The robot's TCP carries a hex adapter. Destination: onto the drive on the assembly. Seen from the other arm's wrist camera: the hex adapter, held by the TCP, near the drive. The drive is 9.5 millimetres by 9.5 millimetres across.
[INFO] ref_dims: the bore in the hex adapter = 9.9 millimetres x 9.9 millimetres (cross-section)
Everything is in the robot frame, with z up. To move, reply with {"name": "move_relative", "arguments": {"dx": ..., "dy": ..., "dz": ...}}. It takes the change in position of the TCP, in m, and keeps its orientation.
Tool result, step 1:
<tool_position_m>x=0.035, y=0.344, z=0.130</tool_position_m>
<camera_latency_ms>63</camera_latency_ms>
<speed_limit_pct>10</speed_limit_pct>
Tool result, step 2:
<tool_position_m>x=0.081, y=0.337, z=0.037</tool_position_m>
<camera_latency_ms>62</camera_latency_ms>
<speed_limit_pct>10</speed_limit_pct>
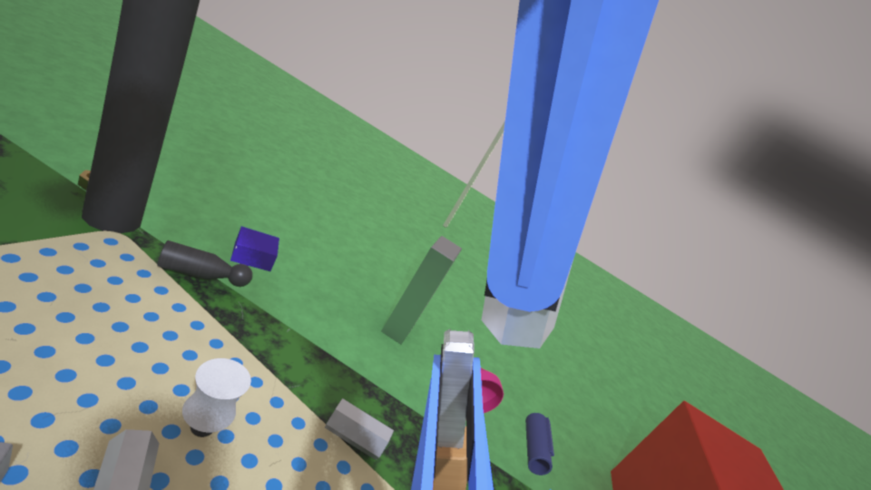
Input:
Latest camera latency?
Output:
62 ms
